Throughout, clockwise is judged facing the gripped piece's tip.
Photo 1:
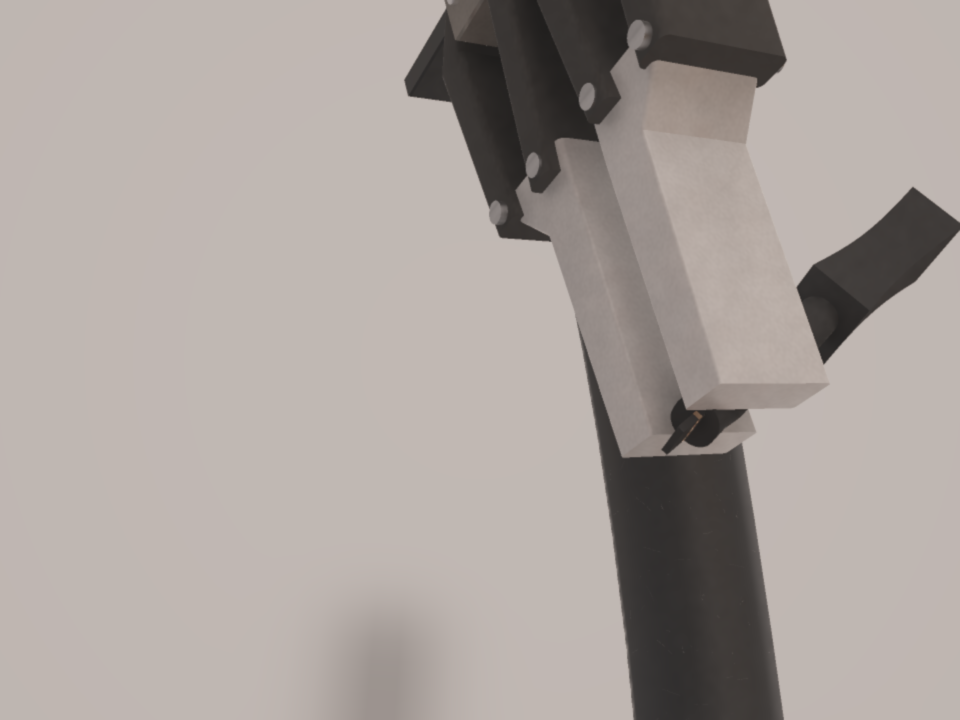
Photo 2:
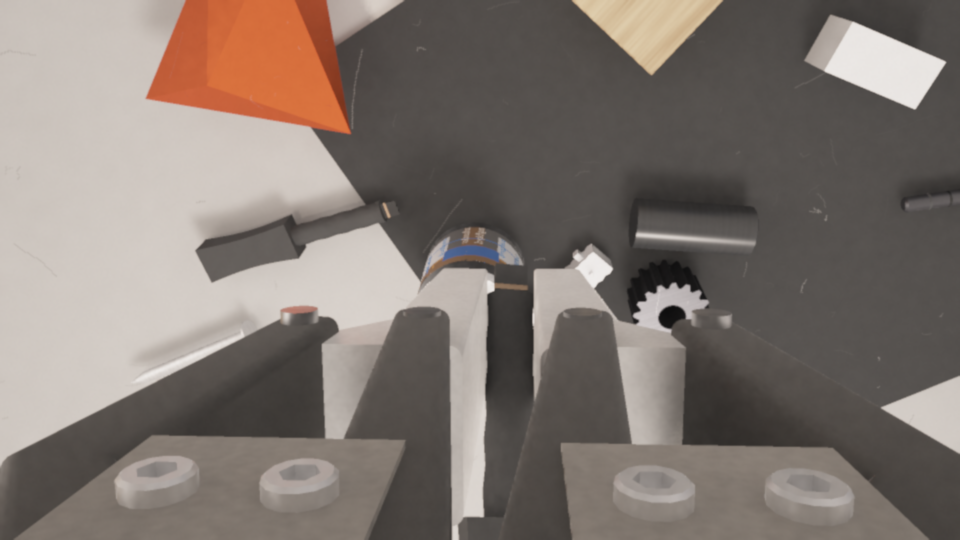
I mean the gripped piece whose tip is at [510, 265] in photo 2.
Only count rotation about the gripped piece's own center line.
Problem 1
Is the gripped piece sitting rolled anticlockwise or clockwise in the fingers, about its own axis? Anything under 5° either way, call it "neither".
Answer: Anticlockwise
